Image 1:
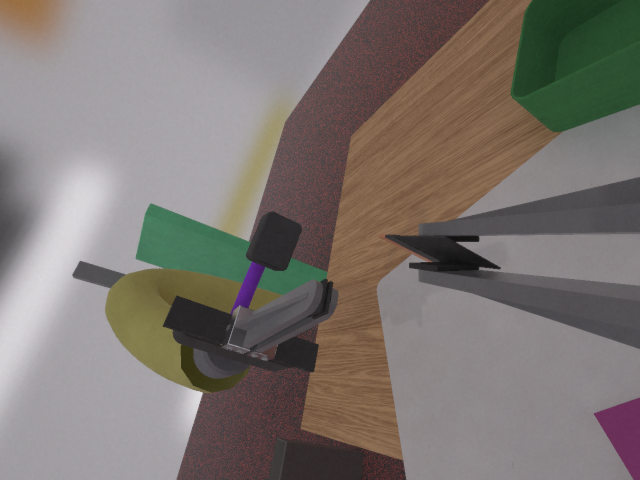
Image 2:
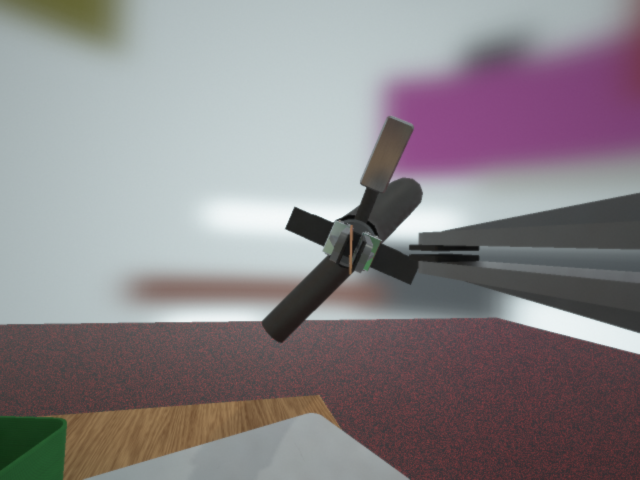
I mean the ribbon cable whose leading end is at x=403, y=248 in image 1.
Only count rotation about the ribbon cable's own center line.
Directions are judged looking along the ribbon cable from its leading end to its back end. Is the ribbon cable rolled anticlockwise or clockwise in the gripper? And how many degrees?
anticlockwise, 22.7°
